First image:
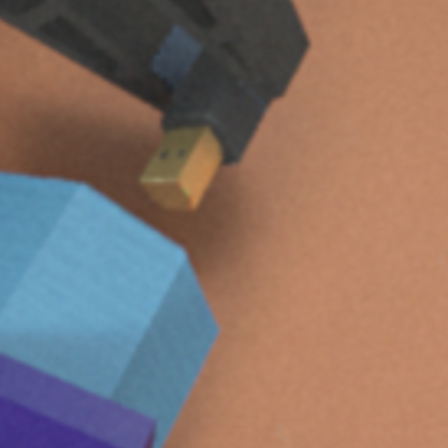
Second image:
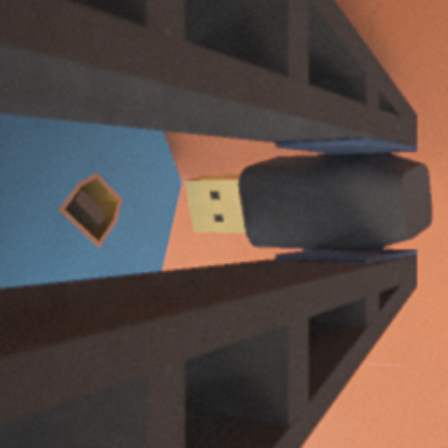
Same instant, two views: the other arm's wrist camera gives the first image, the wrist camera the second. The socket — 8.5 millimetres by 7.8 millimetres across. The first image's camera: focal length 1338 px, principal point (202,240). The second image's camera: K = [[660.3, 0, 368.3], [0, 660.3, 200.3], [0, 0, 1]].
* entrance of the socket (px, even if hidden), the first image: (101,268)
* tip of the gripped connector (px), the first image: (169,195)
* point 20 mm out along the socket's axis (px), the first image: (156,173)
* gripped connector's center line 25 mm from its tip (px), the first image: (229,88)
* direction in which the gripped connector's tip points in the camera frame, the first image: [-0.40, 0.75, -0.52]
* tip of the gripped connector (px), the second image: (203,200)
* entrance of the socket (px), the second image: (94,207)
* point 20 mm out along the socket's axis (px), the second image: (186,208)
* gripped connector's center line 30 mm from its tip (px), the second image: (373,200)
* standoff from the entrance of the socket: 19 mm
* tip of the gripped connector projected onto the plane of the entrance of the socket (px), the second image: (116,200)
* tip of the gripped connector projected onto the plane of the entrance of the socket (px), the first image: (117,288)
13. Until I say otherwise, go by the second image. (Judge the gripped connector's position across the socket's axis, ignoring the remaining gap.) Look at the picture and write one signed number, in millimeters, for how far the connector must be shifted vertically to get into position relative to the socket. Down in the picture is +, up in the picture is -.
+1 mm
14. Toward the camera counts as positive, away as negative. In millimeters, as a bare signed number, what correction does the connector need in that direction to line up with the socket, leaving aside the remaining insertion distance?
4
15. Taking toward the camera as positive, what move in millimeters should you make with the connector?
4 mm
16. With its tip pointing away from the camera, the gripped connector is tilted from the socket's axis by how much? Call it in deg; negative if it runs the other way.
0
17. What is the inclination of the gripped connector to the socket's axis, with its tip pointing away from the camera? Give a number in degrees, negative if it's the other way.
0
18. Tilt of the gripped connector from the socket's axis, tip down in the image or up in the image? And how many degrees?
0 degrees
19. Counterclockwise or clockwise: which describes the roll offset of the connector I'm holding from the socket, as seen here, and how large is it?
Clockwise, 36°.
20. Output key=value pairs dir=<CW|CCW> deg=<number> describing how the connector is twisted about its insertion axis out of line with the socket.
dir=CW deg=36
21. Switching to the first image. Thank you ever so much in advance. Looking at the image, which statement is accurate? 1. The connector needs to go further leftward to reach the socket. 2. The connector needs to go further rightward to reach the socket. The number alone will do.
1
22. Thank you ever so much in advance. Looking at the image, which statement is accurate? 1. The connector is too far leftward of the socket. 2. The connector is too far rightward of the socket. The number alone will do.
2
